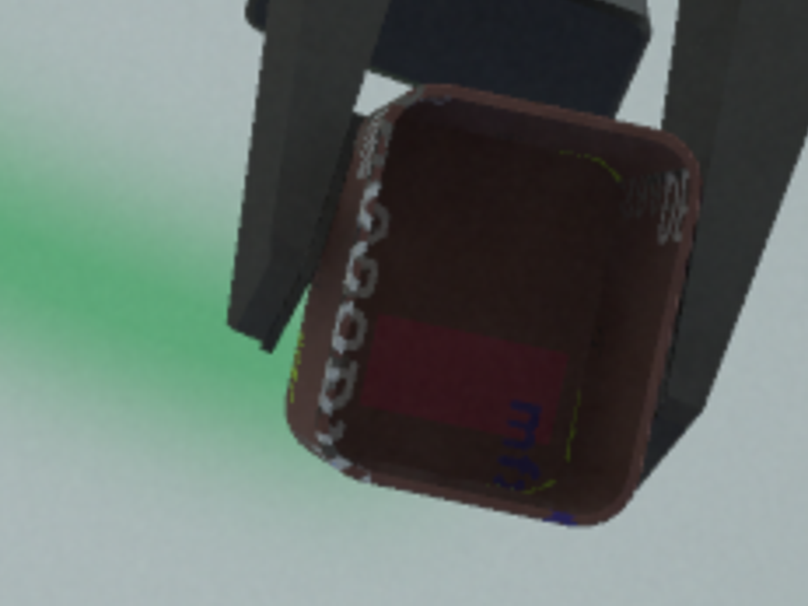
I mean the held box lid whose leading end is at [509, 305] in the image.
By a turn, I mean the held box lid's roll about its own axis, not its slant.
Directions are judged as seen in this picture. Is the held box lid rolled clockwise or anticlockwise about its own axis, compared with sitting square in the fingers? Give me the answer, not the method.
anticlockwise
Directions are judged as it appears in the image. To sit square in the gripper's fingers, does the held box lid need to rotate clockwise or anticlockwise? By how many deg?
clockwise, 10°
